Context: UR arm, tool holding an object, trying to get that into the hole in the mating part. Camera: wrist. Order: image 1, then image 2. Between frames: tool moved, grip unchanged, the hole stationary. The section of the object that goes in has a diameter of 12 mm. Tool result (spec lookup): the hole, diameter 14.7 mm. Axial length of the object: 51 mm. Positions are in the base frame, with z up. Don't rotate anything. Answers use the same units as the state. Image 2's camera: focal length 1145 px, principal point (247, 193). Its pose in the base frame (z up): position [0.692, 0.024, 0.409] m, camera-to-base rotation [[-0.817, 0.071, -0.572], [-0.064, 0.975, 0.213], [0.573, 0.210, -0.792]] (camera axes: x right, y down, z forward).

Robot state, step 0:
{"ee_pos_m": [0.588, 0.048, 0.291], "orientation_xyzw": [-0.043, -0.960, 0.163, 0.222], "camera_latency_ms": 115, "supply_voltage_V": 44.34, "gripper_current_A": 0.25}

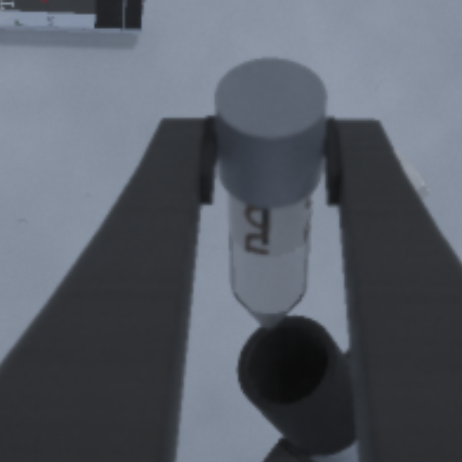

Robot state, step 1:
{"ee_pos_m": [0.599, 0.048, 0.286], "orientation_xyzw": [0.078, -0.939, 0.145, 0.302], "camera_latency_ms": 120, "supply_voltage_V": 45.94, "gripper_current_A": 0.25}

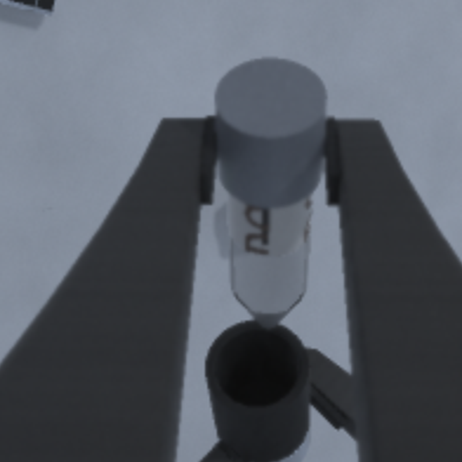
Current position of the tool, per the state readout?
[0.599, 0.048, 0.286]

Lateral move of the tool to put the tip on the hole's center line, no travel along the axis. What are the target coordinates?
[0.601, 0.048, 0.284]

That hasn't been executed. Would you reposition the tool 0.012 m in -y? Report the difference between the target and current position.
[0.000, -0.012, 0.000]
